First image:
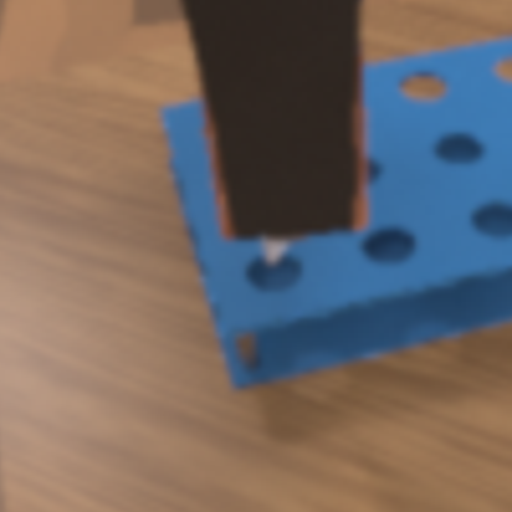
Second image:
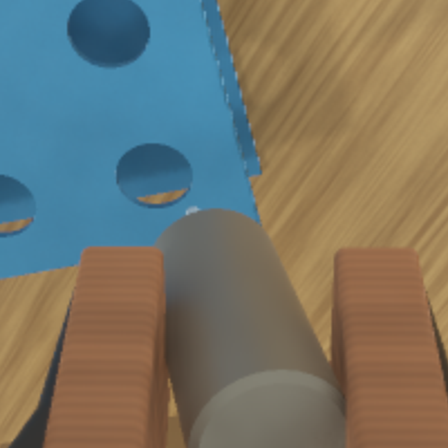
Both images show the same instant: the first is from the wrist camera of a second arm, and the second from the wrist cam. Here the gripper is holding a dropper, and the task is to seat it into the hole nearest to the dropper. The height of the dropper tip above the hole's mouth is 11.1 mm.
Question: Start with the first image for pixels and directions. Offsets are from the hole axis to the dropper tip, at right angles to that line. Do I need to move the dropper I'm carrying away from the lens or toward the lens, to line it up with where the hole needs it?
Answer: I need to move it away from the lens.
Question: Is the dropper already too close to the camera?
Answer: Yes
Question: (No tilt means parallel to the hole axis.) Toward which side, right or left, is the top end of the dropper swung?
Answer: right
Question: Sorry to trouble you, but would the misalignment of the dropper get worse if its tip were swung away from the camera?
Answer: Yes
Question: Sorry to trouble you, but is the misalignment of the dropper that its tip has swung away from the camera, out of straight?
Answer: Yes
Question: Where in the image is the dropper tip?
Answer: (271, 258)
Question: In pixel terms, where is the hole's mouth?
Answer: (274, 271)
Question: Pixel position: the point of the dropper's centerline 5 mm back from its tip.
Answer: (274, 245)
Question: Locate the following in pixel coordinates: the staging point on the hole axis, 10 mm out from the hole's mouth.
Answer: (270, 240)
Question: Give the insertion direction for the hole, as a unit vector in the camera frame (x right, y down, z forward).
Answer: [0.00, 0.70, 0.72]
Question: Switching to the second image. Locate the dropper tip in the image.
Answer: (193, 213)
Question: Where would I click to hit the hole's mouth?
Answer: (154, 176)
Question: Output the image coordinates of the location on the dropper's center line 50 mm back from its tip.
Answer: (251, 382)
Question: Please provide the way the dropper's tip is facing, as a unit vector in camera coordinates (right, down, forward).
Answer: [-0.14, -0.34, 0.93]
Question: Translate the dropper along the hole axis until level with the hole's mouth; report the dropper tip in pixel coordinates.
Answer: (195, 175)
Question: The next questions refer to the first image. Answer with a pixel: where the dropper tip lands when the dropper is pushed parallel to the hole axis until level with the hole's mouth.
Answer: (275, 293)
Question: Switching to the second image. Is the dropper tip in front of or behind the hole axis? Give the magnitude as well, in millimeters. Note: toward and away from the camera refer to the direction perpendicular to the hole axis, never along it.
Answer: In front, 1 mm
